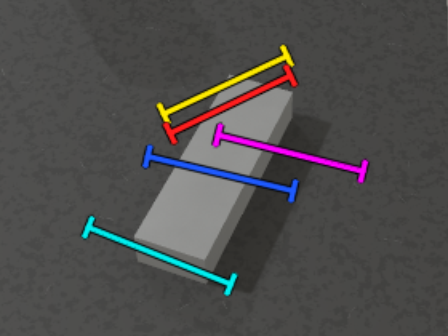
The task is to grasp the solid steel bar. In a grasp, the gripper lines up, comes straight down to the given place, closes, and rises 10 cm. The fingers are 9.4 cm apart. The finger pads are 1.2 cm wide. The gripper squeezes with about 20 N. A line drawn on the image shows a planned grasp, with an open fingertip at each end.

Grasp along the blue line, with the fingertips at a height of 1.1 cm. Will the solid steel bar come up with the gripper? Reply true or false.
true
